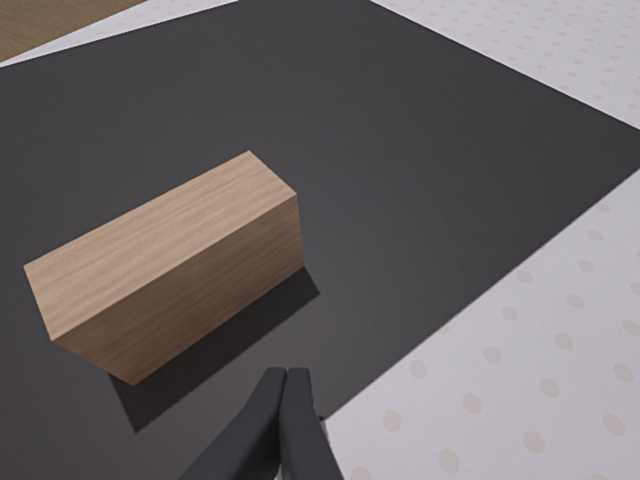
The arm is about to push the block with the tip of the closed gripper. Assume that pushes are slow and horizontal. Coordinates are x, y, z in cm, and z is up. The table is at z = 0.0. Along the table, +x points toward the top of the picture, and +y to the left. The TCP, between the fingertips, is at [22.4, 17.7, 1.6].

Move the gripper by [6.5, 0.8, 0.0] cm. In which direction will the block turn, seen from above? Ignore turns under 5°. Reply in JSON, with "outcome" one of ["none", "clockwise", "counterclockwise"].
{"outcome": "counterclockwise"}

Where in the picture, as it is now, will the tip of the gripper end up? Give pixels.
[275, 201]

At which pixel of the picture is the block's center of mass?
[192, 265]

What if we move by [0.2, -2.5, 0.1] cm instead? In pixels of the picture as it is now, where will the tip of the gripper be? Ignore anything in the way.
[391, 386]
